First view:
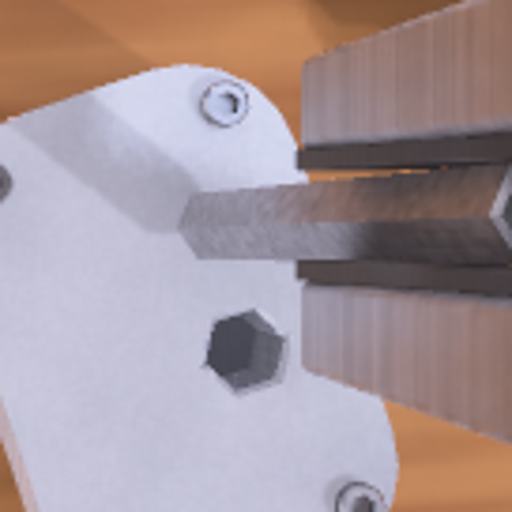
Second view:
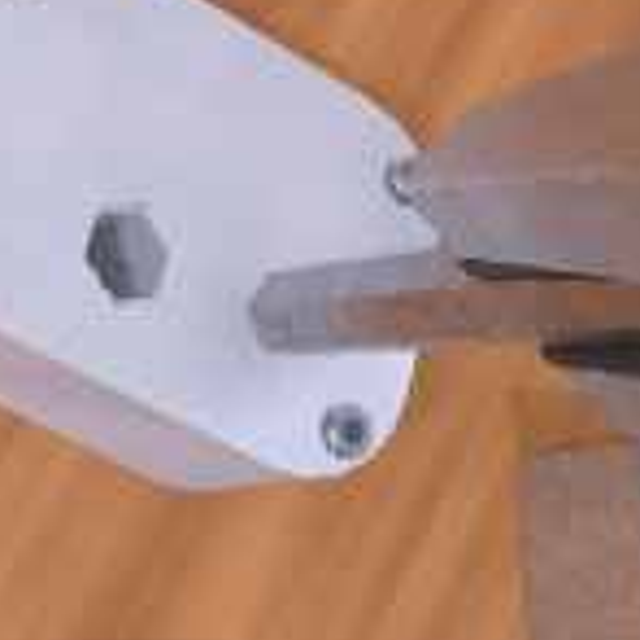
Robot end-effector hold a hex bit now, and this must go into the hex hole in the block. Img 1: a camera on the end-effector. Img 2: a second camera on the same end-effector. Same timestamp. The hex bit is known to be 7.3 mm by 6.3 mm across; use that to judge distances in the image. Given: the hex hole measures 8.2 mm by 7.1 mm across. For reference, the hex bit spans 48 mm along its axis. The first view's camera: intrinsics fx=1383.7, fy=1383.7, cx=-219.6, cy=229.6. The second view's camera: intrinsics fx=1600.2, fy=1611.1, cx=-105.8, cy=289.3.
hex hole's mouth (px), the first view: [246, 350]
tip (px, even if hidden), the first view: [210, 224]
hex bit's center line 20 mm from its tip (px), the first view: [315, 220]
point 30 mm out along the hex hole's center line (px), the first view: [372, 391]
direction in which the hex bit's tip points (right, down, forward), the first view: [-0.12, 0.01, 0.99]
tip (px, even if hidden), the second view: [281, 314]
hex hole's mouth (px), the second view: [132, 253]
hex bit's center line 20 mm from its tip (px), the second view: [445, 299]
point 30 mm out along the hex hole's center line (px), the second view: [385, 156]
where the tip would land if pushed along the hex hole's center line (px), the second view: [260, 320]
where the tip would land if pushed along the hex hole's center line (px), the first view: [202, 224]
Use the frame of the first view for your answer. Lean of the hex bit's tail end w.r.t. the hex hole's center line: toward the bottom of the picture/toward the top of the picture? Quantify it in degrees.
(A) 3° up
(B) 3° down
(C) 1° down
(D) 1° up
A
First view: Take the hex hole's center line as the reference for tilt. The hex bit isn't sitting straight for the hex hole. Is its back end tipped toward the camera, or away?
Away
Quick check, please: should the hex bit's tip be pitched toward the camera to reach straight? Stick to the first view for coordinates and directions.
No
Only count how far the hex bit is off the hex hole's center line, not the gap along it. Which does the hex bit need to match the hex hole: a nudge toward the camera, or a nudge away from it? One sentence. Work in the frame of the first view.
It needs a nudge away from the camera.
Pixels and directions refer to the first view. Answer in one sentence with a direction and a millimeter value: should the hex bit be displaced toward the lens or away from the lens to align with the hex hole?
It should be displaced 7 mm away from the lens.
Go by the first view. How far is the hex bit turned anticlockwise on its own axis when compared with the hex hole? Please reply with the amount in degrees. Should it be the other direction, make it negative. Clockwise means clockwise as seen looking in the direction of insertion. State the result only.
-13
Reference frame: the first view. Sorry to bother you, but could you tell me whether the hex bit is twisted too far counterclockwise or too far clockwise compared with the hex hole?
Clockwise
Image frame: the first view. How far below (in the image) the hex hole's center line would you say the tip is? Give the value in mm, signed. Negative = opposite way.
-11
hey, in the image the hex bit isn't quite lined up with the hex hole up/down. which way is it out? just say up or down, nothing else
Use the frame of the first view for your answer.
up
